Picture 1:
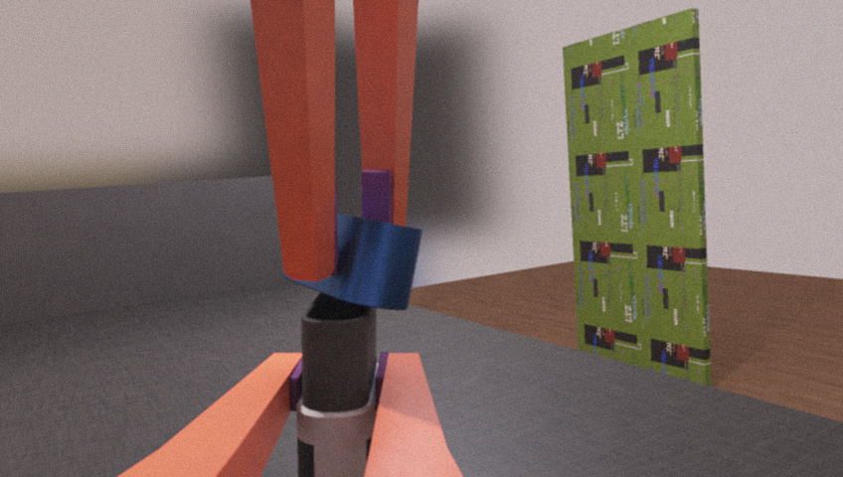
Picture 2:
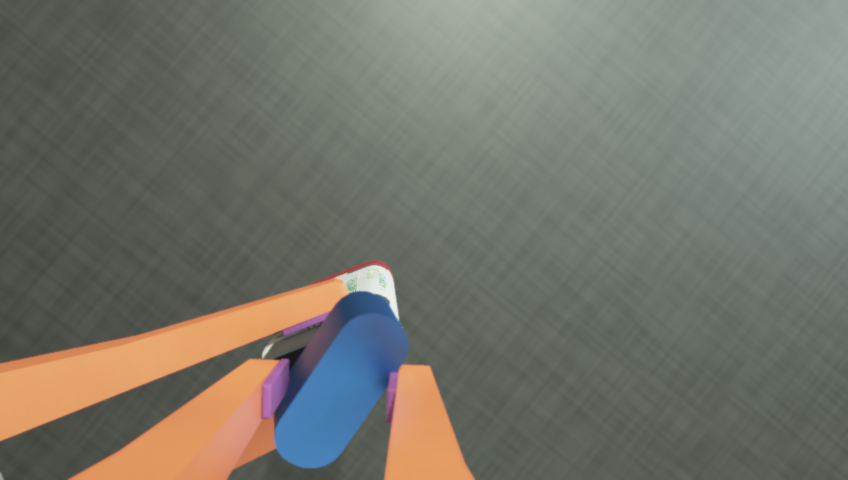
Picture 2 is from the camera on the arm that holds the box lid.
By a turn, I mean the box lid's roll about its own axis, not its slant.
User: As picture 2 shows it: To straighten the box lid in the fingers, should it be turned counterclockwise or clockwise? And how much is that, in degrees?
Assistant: 33° counterclockwise
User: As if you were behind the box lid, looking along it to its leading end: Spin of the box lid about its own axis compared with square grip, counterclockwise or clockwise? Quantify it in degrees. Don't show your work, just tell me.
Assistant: 33° clockwise
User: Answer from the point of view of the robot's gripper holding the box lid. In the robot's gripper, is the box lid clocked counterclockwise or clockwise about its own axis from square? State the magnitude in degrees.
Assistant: 33° clockwise
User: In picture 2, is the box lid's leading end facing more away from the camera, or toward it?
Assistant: Away
